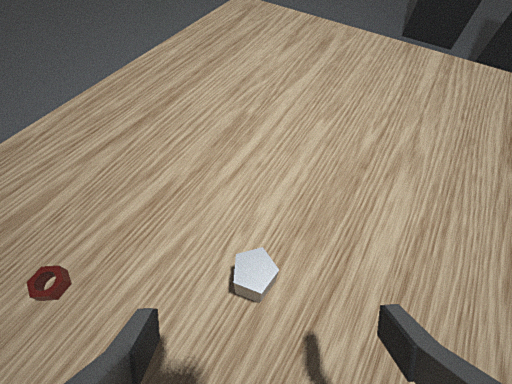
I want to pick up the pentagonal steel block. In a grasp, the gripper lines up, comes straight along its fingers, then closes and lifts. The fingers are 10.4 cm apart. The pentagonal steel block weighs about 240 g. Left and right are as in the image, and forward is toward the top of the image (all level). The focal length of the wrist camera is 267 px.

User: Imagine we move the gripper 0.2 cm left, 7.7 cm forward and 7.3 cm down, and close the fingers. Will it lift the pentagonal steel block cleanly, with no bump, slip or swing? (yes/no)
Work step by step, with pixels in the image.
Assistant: Open fingertips: [199, 237] and [319, 235]
Their height above the table: 3.3 cm
Way in: clear.
The fingers overlap it by 1.1 cm from their tips.
They only catch its edge, so the first finger pushes it aside.
Answer: no

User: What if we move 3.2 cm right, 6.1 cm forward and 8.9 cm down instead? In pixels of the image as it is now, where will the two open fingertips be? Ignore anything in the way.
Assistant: [237, 261] and [355, 260]

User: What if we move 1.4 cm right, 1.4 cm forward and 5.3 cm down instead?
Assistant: [206, 311] and [361, 309]

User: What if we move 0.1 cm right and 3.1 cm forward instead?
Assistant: [172, 259] and [365, 257]

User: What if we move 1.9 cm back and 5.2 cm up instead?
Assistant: [91, 373] and [469, 364]
